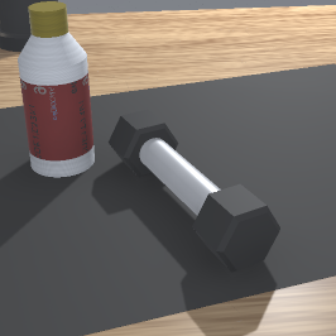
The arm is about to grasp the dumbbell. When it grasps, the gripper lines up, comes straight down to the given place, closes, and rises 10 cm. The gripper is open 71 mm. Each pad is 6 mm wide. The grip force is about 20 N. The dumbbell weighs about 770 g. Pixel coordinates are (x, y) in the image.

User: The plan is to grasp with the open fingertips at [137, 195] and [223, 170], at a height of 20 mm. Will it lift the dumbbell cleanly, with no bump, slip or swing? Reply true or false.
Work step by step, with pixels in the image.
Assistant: Way in: clear.
The fingers overlap it by 13 mm from their tips.
Width at the pads: 23 mm
Once gripped, the pads press on it head-on.
Weight: about 770 g
Center of mass: [184, 180], 0 mm horizontally from the middle of where it's gripped
The pads can hold that.
Answer: true
